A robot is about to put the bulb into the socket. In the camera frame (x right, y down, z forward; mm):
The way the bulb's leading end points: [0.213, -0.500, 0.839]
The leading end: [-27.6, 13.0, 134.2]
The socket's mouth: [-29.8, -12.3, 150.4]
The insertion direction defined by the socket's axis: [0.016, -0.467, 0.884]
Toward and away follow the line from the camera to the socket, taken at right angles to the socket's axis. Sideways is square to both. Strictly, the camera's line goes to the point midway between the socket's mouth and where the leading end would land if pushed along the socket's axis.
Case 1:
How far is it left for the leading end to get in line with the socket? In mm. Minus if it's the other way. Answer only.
+8.5

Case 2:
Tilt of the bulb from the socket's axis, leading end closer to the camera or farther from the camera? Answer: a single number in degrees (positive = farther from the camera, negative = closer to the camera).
-7

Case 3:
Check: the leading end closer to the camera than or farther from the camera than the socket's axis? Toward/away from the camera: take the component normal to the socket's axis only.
Farther

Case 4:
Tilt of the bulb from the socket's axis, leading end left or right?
Right
